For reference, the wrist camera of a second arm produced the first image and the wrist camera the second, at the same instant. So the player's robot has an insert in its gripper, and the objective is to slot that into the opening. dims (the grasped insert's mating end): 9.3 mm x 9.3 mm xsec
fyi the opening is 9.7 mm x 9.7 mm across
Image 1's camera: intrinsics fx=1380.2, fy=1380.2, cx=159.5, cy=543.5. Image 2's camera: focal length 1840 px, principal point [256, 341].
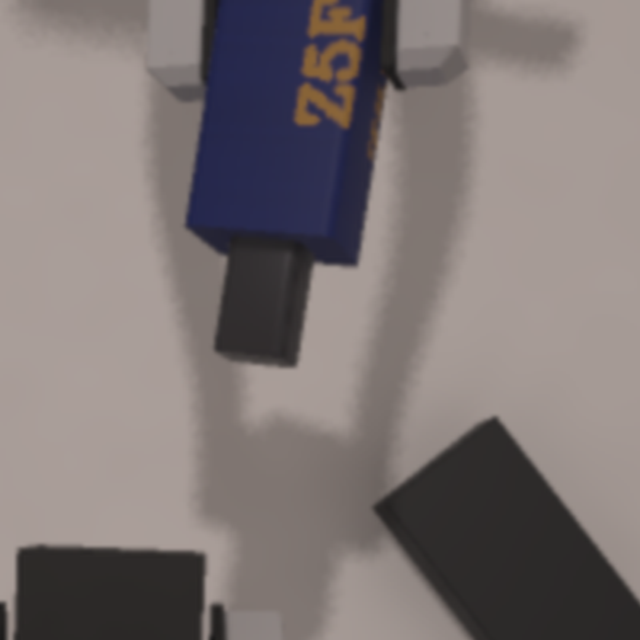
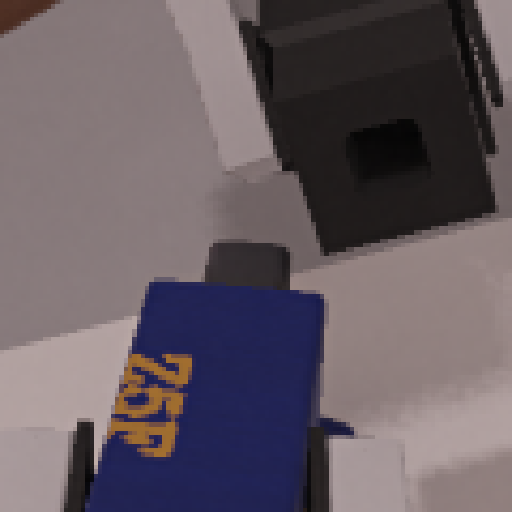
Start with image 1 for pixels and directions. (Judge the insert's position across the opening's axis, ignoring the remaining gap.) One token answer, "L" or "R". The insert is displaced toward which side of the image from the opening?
R

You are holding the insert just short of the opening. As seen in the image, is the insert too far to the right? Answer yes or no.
Yes

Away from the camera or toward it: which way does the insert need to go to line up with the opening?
away

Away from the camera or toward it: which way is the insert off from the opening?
toward

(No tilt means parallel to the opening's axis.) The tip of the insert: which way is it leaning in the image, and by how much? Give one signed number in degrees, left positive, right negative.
6°
